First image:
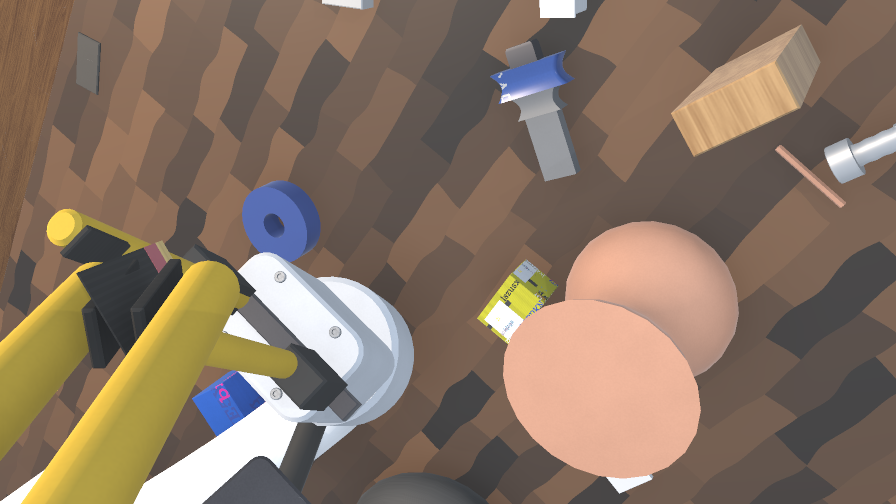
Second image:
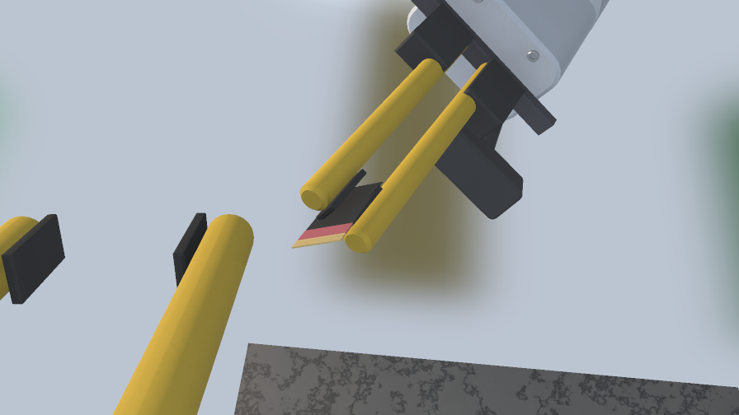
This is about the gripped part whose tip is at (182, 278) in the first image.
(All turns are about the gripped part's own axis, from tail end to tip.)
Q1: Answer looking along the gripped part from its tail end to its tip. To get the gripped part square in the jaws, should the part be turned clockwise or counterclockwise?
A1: clockwise
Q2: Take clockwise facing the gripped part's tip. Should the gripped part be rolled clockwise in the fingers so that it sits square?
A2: no
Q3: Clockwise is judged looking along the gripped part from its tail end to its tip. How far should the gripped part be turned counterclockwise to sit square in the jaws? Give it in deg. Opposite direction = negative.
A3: -27
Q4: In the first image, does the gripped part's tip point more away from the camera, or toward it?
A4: away
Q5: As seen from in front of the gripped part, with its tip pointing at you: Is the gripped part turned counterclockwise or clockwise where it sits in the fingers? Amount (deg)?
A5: clockwise, 27°
